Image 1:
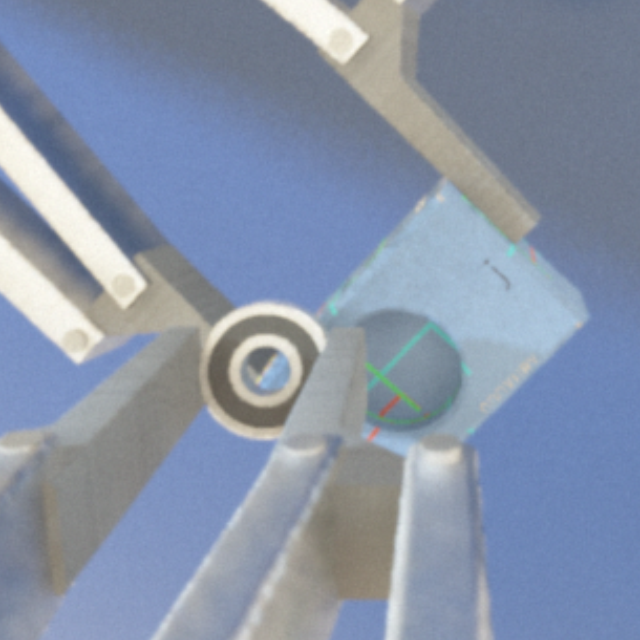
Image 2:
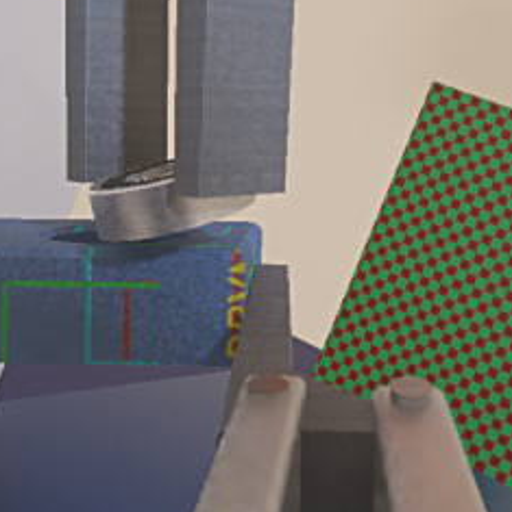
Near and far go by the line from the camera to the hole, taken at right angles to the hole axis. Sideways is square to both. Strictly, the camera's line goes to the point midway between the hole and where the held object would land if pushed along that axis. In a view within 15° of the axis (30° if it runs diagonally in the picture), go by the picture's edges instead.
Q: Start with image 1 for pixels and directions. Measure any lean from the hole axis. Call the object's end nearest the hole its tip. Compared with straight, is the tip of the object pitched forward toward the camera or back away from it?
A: The tip is pitched back away from the camera.
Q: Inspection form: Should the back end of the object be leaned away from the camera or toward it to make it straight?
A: The back end should be leaned 14° away from the camera.
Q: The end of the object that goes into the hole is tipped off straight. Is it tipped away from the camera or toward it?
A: away
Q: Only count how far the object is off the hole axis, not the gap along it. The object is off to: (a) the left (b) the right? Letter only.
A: a
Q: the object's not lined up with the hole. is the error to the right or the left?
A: to the left
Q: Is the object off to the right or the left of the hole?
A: It's off to the left.
